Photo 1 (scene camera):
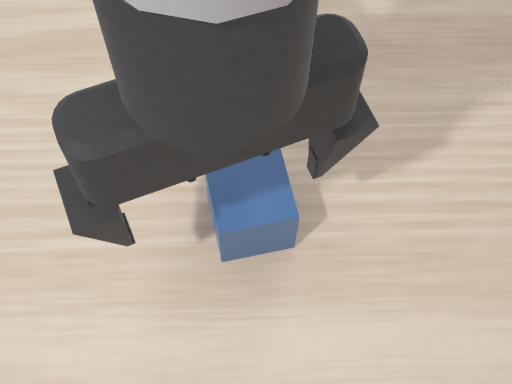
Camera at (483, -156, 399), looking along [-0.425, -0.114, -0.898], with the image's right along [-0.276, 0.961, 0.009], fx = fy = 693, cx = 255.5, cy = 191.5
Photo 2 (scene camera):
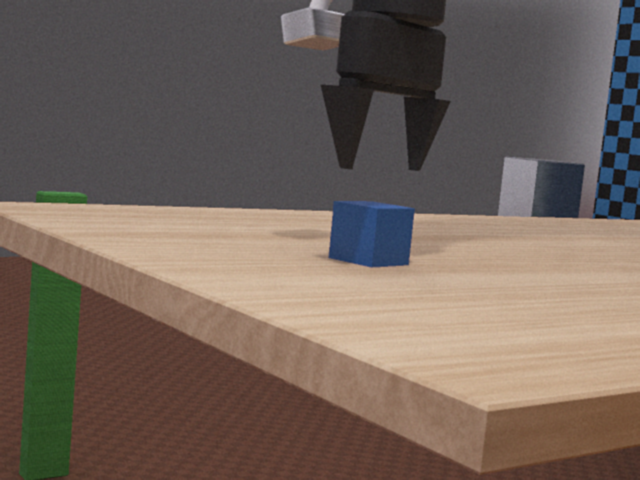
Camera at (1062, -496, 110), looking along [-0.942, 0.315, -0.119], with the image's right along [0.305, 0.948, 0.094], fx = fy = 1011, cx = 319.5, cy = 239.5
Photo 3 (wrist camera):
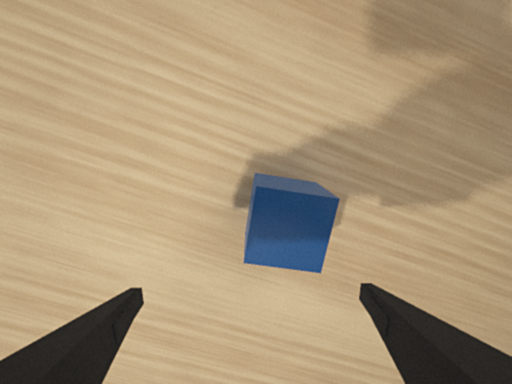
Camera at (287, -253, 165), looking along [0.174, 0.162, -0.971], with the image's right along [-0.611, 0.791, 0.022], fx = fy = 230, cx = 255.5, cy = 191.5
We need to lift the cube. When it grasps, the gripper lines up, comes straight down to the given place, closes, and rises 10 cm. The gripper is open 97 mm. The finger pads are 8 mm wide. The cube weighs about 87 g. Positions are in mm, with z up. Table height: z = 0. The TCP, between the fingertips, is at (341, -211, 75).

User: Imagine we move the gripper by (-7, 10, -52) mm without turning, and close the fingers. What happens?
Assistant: It's held firmly, and lifts cleanly.

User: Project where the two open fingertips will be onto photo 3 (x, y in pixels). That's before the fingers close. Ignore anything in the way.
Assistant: (197, 242) and (341, 240)

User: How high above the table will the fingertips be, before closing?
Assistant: 23 mm

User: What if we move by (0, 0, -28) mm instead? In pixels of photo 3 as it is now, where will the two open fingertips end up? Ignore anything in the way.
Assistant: (165, 261) and (336, 258)

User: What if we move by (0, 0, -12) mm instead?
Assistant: (154, 278) and (348, 275)
